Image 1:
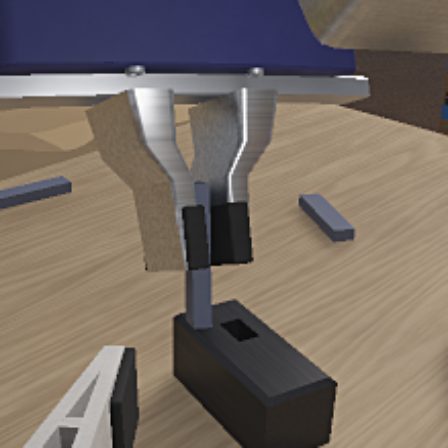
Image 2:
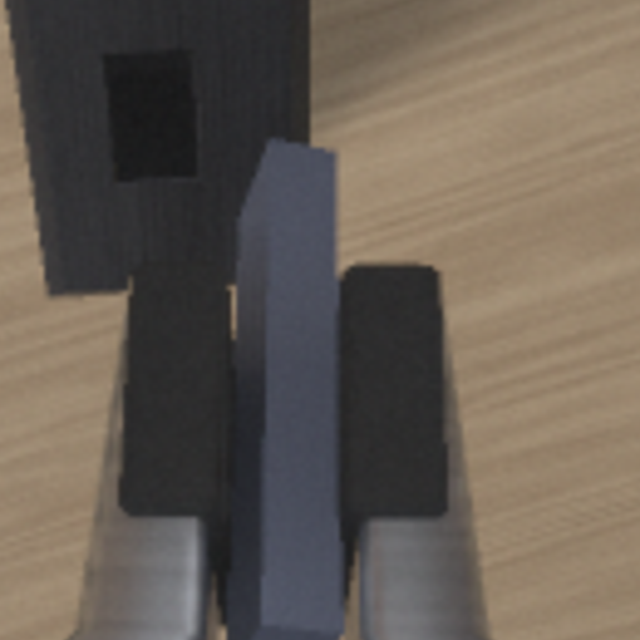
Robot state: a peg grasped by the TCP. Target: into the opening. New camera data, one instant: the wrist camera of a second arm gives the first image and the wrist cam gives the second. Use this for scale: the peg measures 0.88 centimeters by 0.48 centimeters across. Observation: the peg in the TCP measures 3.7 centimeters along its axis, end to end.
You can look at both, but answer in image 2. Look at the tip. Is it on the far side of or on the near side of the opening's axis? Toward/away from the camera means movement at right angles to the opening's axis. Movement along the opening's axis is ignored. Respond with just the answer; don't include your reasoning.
Far side

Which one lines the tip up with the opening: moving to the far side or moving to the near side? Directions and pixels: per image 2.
Near side

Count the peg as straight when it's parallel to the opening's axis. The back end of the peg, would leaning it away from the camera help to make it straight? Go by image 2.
No

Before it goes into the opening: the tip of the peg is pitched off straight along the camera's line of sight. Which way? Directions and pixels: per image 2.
Toward the lens

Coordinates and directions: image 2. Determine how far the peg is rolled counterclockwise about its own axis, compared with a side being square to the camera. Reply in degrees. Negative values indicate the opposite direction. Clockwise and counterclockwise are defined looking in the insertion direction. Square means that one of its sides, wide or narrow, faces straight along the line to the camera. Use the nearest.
-15

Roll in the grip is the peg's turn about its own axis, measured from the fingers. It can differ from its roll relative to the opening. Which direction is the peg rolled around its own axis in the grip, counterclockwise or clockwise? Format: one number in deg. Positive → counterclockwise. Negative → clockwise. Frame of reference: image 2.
-15

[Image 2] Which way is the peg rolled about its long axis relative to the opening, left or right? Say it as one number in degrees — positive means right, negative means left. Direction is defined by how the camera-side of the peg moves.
15

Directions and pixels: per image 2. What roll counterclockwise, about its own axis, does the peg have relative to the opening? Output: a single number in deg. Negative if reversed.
-15

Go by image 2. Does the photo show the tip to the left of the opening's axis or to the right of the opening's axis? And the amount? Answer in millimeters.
9 mm right

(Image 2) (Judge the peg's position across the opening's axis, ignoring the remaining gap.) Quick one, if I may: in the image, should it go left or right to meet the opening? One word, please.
left
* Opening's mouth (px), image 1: x=239, y=329
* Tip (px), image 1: x=198, y=324
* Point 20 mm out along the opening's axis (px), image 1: x=242, y=261
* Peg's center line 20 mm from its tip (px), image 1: x=197, y=247
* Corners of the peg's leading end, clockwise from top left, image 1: x=185, y=320, x=203, y=319, x=212, y=327, x=194, y=328
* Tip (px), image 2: x=286, y=186
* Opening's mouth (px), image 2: x=153, y=118
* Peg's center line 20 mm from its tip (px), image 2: x=284, y=421
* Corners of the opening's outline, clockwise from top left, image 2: x=103, y=55, x=193, y=50, x=200, y=177, x=116, y=183
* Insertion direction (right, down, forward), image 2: [-0.08, -0.67, 0.74]
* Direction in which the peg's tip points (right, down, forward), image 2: [0.02, -0.85, 0.53]
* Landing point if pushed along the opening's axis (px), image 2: x=284, y=175
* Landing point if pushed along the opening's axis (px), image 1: x=198, y=328
